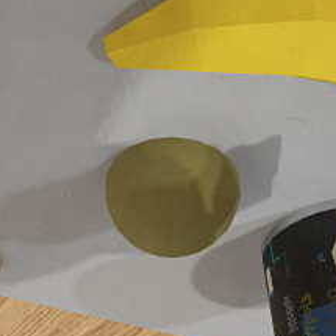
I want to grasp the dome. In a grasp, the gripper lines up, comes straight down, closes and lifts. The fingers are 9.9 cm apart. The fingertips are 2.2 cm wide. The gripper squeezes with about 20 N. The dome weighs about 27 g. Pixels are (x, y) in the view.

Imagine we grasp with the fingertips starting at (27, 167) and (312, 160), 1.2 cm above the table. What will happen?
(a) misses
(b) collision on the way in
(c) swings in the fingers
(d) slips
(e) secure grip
d
